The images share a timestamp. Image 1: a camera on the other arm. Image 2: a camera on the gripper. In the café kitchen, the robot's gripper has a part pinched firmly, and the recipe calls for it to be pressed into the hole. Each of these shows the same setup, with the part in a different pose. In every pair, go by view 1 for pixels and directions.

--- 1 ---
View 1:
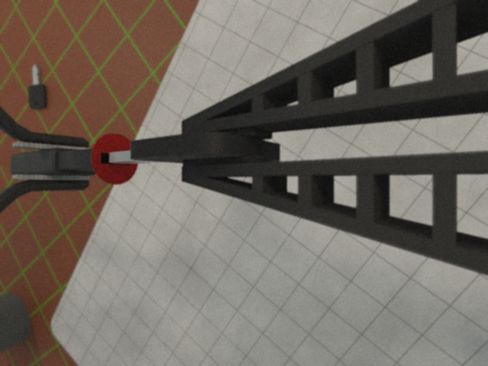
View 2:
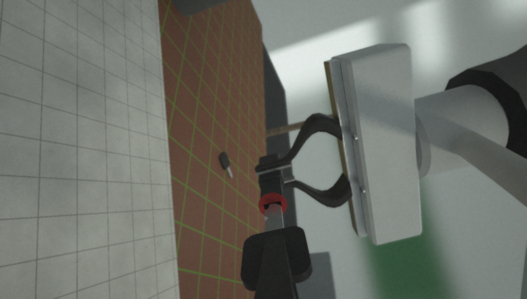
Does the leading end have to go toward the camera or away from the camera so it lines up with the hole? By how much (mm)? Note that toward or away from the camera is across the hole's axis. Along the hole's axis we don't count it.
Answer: 0.0 mm
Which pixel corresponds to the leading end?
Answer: (117, 159)

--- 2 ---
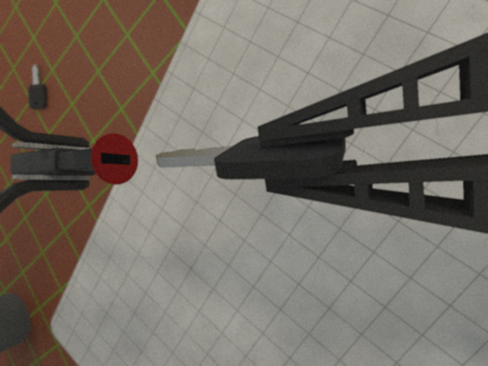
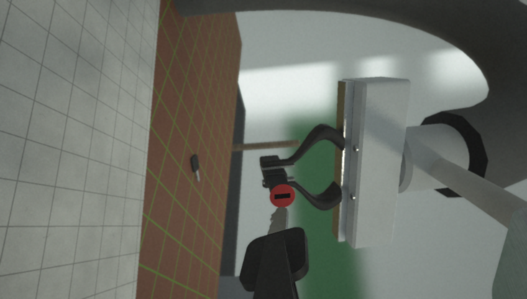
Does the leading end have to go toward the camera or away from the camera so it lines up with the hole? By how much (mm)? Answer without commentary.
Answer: Toward, 3.7 mm
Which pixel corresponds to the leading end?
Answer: (159, 158)

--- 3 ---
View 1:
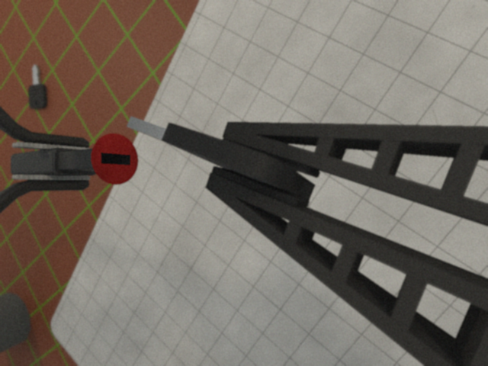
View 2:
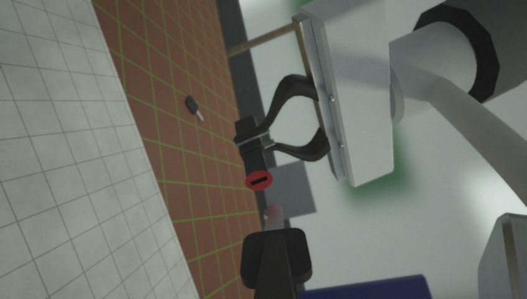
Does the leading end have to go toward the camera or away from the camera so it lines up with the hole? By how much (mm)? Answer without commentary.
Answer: Away, 0.5 mm
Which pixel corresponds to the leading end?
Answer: (134, 124)
